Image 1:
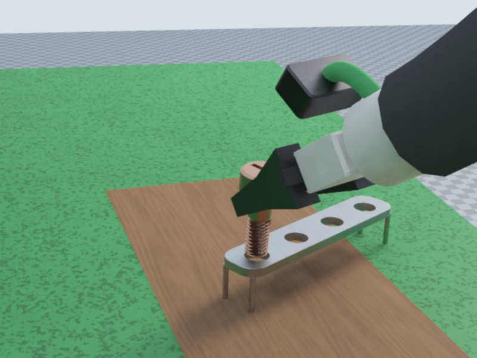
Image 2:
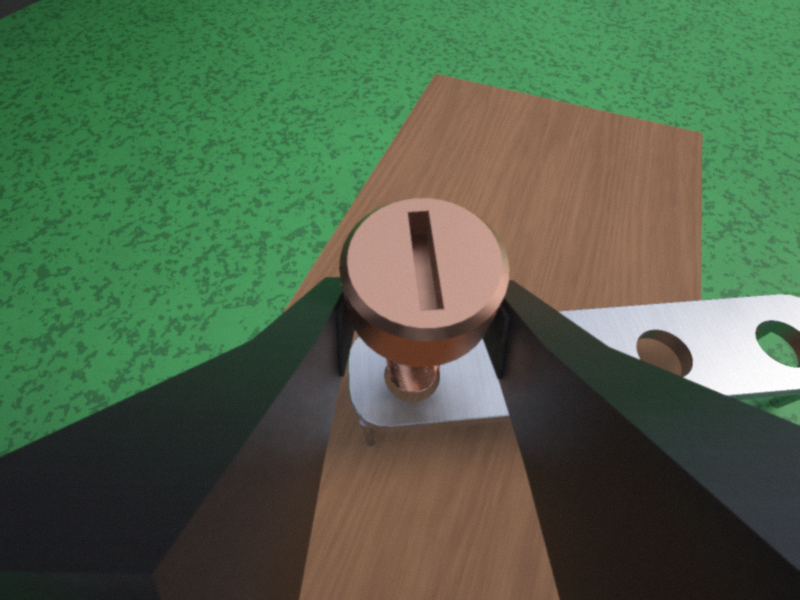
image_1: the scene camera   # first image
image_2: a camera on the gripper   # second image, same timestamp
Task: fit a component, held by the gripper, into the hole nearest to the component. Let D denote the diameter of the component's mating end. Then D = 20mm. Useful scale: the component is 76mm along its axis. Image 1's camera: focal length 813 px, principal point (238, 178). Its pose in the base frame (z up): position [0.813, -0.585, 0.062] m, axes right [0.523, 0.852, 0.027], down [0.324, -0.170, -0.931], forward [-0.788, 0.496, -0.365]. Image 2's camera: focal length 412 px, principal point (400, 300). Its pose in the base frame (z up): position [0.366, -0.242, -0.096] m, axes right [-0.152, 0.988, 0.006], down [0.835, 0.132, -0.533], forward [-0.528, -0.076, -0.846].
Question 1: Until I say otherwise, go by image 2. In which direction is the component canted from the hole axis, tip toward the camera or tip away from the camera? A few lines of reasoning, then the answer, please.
Tip at (412, 368)
50 mm back along its center line: (418, 310)
If it were straight, that would be at (418, 298)
The difference has a component of 11.4 px toward the camera
At about 3.06 px/mm, that's 11.4 / 3.06 = 3.7 mm
Its top leans asin(3.7 / 50) = 4° that way, so its tip points away from the camera
Answer: away
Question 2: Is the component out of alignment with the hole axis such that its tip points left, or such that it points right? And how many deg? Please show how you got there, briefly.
Tip at (412, 368)
50 mm back along its center line: (418, 310)
If it were straight, that would be at (418, 298)
The difference has a component of 1.5 px right
At about 3.61 px/mm, that's 1.5 / 3.61 = 0.4 mm
Its top leans asin(0.4 / 50) = 0° that way
Answer: 0 degrees
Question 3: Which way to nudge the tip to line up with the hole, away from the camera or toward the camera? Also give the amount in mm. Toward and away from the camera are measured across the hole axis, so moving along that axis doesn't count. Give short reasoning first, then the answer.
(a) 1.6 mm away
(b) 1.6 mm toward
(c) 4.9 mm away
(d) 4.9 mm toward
Image 2: tip at (412, 368), hole at (412, 374)
Image 1: tip at (255, 252), hole at (257, 255)
Let g be the gap along the axis, d the offset away from image 2's camera, and s the offset to the right in image 2
s ≈ 0.0 mm
In image 2 it looks 2.3 mm out along the axis: 0.38 g + 0.93 d = 2.3
In image 1 it looks 2.4 mm out along the axis: 0.89 g + 0.36 d + 0.27 s = 2.4
Solving: g = 2.0 mm, d = 1.6 mm
Answer: b
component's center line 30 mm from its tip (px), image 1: (259, 220)
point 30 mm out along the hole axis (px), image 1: (258, 222)
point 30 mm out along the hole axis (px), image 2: (415, 339)
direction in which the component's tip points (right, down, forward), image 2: [-0.01, 0.47, 0.88]
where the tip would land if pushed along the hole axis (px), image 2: (412, 370)
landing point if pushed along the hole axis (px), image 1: (255, 254)
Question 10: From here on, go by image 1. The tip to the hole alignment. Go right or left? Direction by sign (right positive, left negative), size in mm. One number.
1.0
